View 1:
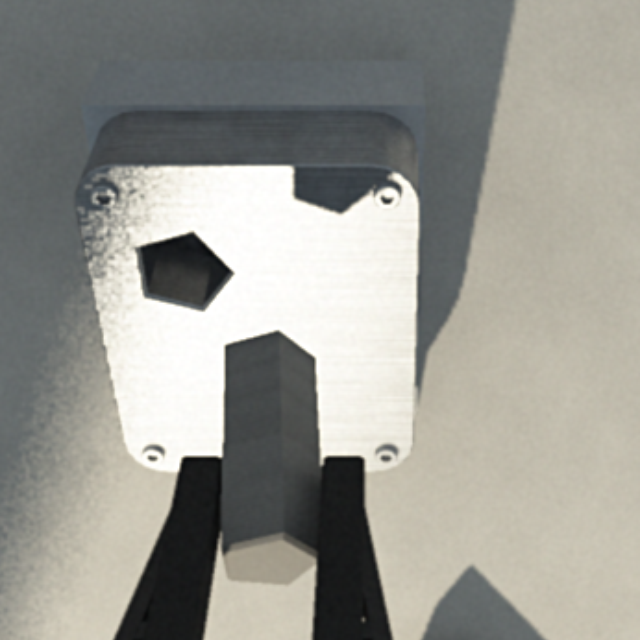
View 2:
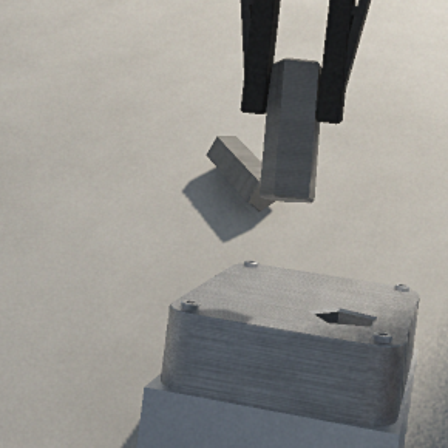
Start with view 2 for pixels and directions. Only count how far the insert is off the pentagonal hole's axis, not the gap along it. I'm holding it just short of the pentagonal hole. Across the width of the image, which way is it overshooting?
To the left.
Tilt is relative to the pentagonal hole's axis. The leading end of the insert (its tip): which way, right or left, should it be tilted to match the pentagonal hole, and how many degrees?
Left, 3°
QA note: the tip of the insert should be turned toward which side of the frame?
Left
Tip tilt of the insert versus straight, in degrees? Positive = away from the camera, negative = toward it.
-11°
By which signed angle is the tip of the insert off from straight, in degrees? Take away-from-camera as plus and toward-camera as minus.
-11°
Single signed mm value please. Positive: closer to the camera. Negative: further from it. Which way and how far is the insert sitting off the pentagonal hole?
1.7
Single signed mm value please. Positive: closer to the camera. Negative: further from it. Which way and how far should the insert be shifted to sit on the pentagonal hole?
-1.7
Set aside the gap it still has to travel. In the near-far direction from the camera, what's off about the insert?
It's too near the camera.
